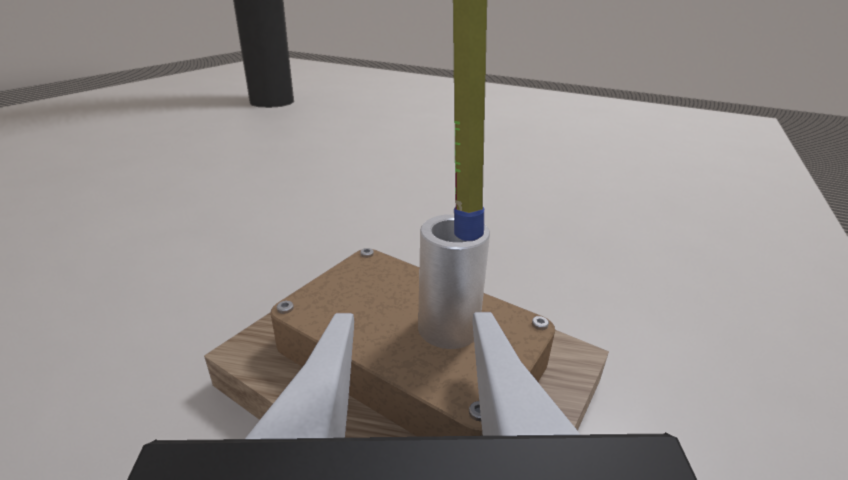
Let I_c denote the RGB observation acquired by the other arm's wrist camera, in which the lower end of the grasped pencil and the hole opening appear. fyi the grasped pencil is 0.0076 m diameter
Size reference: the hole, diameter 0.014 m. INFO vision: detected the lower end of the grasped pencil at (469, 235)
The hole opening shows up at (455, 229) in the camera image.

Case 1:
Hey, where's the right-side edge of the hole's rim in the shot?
(478, 231)
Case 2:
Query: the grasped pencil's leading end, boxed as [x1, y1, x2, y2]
[458, 230, 479, 241]
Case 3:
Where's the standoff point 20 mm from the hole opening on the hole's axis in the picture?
(459, 166)
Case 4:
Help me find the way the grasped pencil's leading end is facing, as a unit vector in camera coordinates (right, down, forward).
[0.05, 0.85, 0.52]
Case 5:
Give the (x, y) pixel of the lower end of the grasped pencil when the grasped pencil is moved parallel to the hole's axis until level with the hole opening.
(466, 263)
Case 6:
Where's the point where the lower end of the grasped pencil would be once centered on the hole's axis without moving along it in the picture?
(456, 204)
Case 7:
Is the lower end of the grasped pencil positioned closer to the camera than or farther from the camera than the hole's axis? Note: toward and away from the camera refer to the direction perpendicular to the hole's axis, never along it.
Closer
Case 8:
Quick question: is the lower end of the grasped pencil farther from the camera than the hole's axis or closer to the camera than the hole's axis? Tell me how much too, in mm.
17.6 mm closer
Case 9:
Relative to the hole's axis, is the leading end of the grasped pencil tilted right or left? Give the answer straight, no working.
Right
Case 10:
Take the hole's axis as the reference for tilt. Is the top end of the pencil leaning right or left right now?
Left
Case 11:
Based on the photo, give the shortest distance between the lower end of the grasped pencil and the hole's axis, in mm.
18.1
